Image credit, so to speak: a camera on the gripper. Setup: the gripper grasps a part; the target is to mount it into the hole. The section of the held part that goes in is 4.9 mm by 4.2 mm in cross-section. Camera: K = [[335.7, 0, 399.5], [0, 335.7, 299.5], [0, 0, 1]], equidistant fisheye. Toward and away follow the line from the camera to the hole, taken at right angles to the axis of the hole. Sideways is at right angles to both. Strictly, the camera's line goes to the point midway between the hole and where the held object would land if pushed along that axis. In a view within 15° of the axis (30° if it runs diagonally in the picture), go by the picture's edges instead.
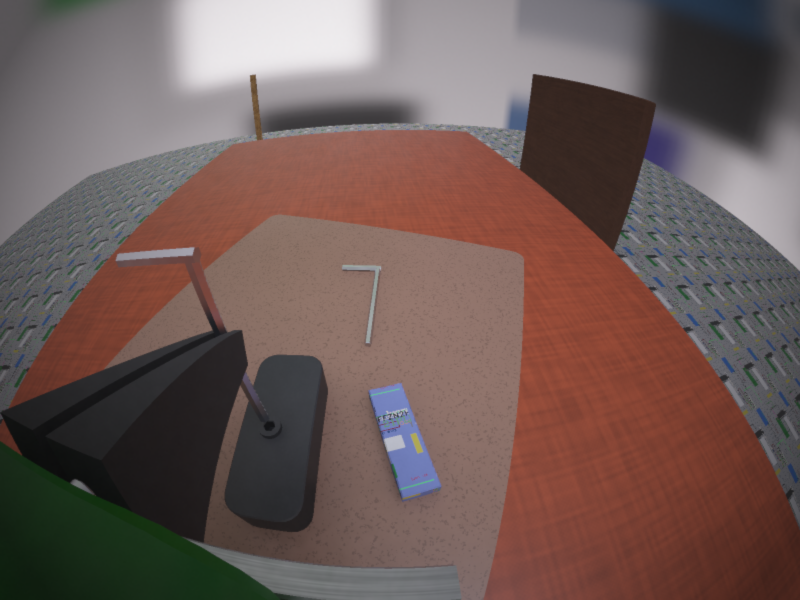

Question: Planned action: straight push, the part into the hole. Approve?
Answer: Yes. It's lined up and straight, so guide it straight in.
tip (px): (264, 418)
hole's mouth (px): (269, 425)
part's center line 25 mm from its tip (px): (246, 385)
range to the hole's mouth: 16.2 cm
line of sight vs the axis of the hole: 34°
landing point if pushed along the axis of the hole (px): (268, 425)
